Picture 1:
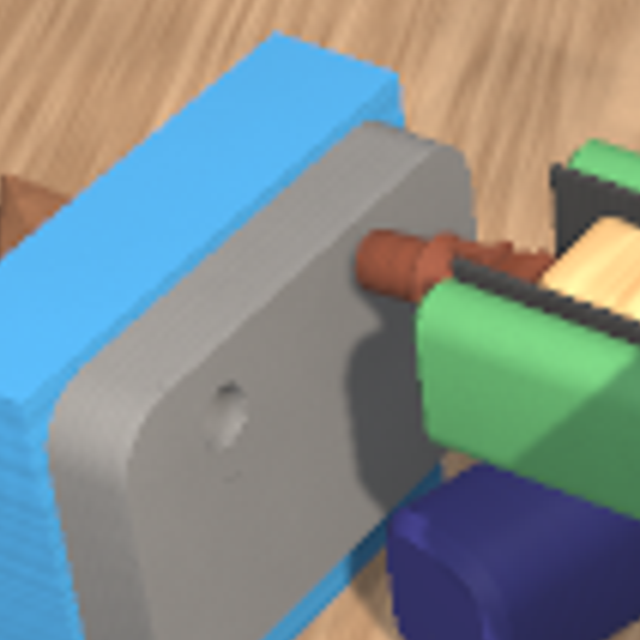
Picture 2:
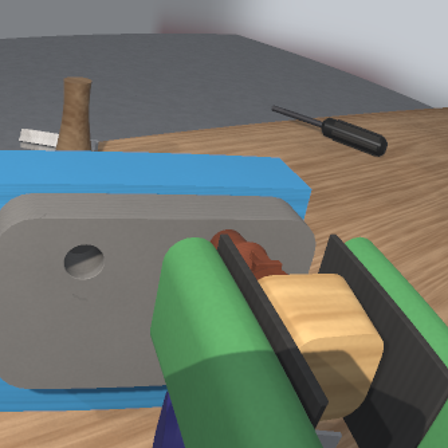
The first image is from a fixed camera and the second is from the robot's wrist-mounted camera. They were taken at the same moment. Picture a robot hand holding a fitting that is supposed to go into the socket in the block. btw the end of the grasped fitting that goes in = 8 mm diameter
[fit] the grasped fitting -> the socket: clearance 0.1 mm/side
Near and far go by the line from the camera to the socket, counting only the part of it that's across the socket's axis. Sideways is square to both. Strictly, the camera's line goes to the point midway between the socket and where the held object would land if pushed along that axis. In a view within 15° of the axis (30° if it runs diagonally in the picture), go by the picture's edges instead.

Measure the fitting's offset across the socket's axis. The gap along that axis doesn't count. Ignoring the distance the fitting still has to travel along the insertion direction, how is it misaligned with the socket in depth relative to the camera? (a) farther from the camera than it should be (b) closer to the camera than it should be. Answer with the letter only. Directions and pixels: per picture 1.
a
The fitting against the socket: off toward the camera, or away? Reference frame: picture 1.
away
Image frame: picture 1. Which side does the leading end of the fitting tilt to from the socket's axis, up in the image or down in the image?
down
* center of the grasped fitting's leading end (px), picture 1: (373, 259)
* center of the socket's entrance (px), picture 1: (224, 417)
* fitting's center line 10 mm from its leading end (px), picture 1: (440, 276)
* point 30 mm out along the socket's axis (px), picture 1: (436, 497)
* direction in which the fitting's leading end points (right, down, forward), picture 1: [-0.89, -0.26, 0.38]
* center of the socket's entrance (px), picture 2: (84, 262)
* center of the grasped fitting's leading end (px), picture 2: (225, 246)
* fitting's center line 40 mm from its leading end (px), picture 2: (313, 358)
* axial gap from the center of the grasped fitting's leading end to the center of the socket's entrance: 1.8 mm
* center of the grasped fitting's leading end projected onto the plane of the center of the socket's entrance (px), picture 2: (222, 241)
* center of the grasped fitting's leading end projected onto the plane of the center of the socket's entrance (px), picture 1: (361, 255)
